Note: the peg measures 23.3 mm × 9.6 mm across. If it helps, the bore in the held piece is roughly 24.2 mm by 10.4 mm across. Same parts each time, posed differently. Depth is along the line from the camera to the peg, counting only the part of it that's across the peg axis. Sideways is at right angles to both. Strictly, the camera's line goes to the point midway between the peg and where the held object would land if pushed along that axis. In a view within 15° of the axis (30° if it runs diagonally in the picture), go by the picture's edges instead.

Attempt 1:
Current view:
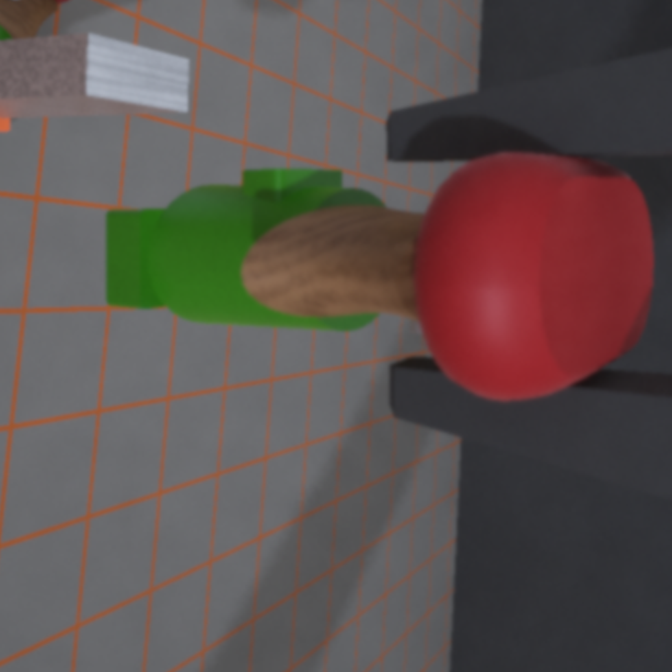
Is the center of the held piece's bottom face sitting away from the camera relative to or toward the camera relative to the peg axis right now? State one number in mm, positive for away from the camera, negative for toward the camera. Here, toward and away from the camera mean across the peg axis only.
2.7
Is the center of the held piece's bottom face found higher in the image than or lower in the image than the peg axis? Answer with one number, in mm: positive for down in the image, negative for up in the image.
29.5
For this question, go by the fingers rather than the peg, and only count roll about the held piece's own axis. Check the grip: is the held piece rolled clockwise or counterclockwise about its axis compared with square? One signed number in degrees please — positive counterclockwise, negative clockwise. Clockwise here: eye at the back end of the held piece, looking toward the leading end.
0
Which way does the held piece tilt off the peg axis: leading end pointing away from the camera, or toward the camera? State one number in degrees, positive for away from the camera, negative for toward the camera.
9
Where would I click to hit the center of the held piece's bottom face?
(179, 251)
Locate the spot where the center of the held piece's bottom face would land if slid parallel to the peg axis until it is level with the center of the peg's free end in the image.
(154, 250)

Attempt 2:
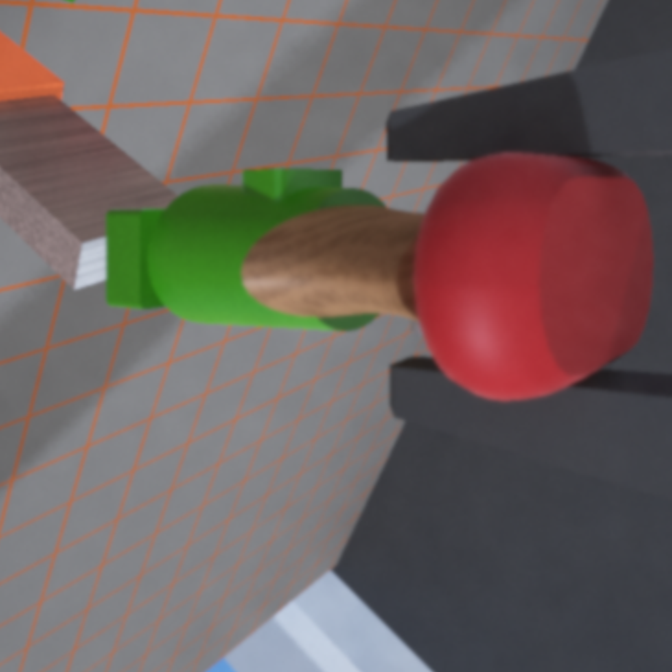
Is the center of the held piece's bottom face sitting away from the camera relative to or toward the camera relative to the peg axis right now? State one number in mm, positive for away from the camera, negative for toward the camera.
-3.9
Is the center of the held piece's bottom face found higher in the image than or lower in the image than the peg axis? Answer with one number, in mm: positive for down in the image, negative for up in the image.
-4.0
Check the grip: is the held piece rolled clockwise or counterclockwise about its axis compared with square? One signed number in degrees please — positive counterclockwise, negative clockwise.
0
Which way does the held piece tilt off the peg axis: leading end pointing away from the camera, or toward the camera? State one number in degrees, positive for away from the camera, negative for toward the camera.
22
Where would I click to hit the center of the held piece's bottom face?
(179, 251)
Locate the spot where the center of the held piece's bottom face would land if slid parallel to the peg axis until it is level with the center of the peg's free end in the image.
(145, 222)
